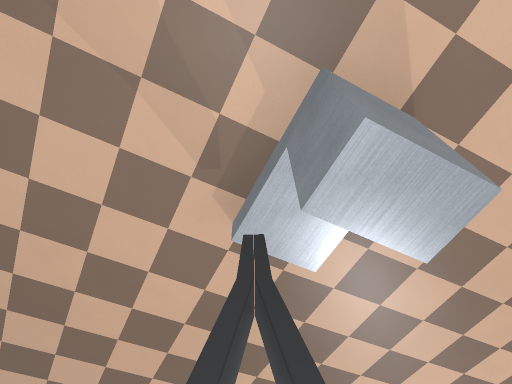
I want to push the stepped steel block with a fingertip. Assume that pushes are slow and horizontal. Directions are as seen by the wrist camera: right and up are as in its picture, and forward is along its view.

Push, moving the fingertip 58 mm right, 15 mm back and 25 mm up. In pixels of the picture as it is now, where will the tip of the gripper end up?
(405, 194)

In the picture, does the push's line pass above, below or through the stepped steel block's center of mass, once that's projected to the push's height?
Below it

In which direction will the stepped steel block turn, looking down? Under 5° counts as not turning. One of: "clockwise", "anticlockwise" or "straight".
anticlockwise

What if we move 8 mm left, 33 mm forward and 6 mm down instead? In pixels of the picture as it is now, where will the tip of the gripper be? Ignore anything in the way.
(238, 253)
